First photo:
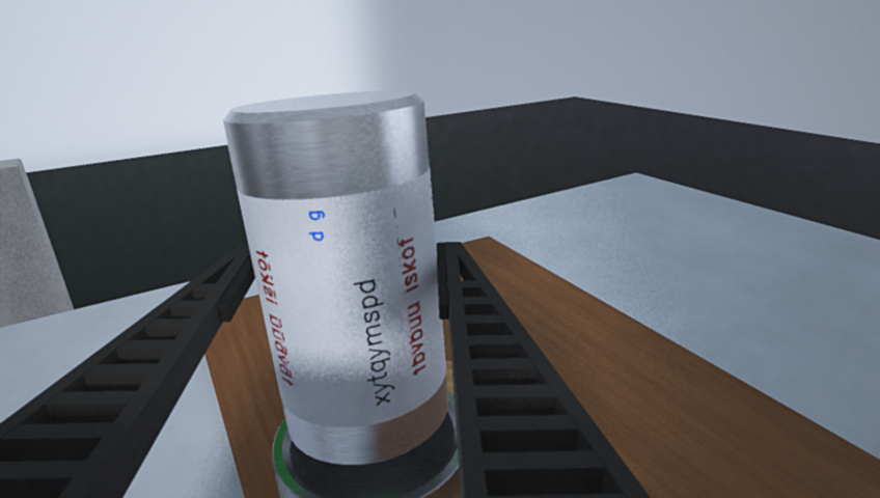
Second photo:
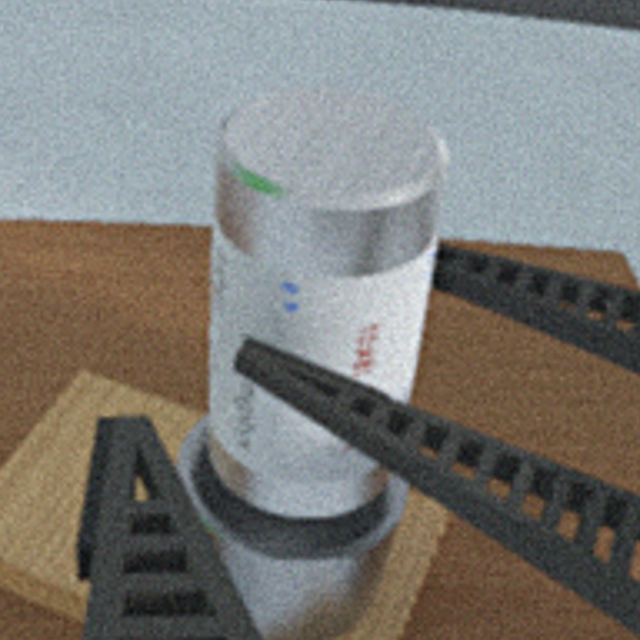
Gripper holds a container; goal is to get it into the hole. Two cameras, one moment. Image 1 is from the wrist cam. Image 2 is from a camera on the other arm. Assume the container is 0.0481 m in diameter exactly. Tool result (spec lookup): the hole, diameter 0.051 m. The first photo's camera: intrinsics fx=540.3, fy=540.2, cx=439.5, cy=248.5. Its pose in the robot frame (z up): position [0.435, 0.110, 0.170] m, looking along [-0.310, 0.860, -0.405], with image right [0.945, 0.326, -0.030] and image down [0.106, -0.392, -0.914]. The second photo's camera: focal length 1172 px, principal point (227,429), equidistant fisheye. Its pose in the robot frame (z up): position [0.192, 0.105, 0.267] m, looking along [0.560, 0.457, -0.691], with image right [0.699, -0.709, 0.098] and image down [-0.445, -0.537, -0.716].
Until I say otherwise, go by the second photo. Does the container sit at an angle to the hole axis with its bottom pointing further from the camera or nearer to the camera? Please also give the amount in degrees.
1.6° further
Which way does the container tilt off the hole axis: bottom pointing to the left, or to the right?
right
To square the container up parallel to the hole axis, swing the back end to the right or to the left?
right
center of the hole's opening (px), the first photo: (372,430)
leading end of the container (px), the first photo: (370,412)
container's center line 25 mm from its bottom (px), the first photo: (359,340)
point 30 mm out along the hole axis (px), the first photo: (364,349)
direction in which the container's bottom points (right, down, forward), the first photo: [0.07, 0.93, 0.35]
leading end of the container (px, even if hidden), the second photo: (302,451)
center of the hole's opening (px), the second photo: (294,471)
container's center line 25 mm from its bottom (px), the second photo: (310,378)
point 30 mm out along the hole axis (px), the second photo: (311,385)
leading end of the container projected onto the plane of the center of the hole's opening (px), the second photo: (298,473)
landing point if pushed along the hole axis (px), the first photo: (372,433)
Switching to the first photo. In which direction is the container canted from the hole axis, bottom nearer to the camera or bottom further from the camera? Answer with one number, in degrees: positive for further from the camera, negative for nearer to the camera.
-3.8
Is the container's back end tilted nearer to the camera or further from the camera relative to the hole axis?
further
